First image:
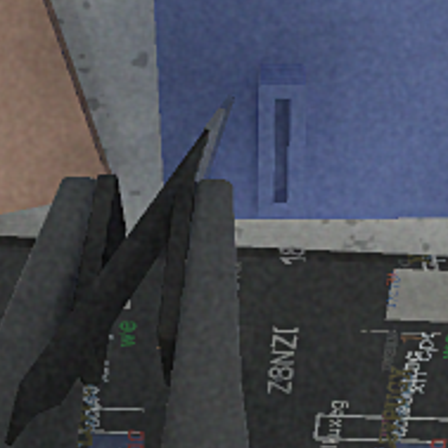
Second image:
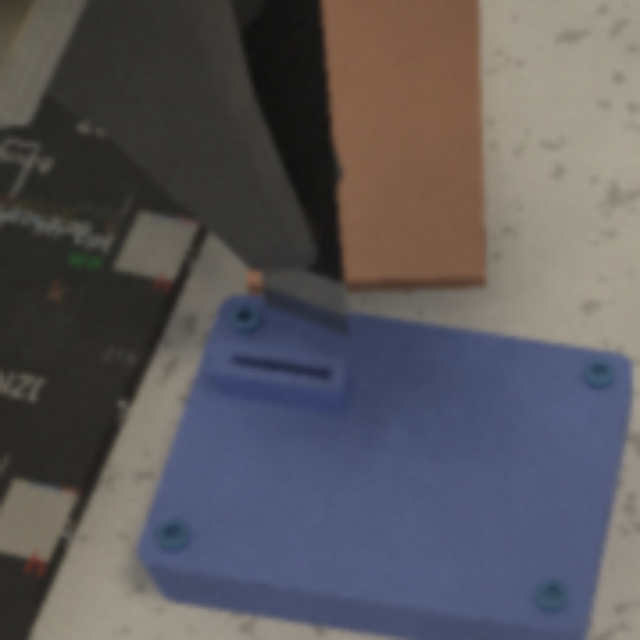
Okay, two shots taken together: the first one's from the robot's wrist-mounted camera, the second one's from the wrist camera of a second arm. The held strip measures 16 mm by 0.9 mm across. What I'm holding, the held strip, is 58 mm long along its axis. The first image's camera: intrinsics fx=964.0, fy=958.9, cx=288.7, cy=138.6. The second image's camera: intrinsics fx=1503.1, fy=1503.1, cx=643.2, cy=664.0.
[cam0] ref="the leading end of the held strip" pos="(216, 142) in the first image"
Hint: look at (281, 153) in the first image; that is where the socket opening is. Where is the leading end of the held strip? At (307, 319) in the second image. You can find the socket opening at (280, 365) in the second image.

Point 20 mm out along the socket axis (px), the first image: (287, 234)
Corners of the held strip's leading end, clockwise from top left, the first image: (228, 94), (234, 97), (204, 188), (198, 185)
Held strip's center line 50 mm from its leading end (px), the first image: (49, 385)
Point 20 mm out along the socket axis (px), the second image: (254, 288)
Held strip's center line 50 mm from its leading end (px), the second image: (275, 24)
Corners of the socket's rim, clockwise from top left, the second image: (231, 352), (332, 368), (329, 378), (227, 362)
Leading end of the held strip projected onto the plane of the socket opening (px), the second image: (308, 322)
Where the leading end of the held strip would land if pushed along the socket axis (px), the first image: (216, 139)
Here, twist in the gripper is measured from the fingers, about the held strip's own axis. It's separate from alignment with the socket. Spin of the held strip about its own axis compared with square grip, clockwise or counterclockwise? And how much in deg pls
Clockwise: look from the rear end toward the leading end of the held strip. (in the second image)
Clockwise, 17°
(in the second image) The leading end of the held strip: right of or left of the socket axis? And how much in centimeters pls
Right, 0.64 cm
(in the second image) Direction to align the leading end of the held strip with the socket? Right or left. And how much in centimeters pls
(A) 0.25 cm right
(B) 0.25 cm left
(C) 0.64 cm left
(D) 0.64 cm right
C
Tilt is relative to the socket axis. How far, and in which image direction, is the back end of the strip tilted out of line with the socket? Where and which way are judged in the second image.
8° to the right
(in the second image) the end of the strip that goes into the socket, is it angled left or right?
left
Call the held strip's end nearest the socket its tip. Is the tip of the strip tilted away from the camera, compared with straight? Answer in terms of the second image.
No
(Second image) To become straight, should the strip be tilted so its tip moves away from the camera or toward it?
It should be tilted so its tip moves away from the camera.
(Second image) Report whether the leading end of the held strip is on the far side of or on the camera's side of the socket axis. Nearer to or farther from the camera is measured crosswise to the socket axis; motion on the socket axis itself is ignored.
Far side
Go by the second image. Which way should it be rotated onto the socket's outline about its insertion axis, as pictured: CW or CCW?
CCW
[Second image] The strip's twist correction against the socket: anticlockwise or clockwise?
The twist correction is anticlockwise.
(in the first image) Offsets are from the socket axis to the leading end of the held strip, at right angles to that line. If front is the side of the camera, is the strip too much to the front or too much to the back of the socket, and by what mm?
Too much to the front, 2.4 mm.
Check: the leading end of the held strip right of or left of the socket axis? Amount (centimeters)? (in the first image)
Left, 0.91 cm
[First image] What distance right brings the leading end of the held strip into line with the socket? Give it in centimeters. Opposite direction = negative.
0.91
